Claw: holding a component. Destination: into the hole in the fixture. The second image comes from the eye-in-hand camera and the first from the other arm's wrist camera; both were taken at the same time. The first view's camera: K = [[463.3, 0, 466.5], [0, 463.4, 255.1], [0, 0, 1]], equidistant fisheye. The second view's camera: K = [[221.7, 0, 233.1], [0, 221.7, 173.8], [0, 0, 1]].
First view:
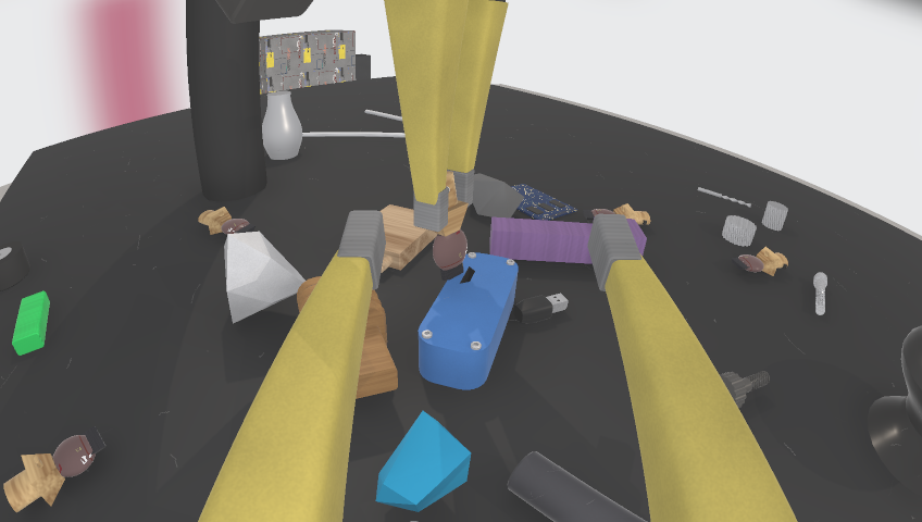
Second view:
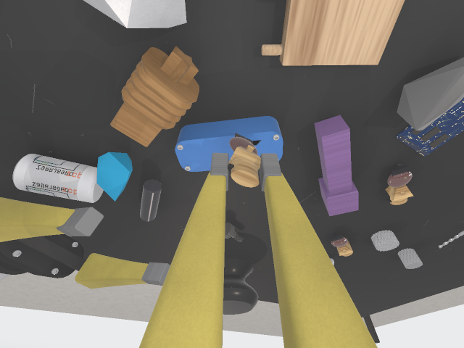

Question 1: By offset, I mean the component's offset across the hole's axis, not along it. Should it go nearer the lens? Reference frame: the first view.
No
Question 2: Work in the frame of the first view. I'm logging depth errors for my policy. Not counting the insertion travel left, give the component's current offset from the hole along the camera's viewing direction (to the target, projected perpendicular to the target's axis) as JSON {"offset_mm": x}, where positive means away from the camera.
{"offset_mm": -2.5}
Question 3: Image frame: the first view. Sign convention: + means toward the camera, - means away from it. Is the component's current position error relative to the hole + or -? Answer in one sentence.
The error is +.
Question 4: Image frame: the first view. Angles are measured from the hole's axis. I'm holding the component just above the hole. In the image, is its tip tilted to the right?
Yes
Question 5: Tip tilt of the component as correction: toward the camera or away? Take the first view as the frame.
As correction, the tip should be tilted 3° away from the camera.
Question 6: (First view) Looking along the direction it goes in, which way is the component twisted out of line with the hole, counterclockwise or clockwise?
It's twisted 33° clockwise out of line.
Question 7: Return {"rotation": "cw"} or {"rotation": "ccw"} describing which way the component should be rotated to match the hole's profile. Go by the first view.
{"rotation": "ccw"}
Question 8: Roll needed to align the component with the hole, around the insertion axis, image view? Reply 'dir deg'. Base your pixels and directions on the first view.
ccw 33
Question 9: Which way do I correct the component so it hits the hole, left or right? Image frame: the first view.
right
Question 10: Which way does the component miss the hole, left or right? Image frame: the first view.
left
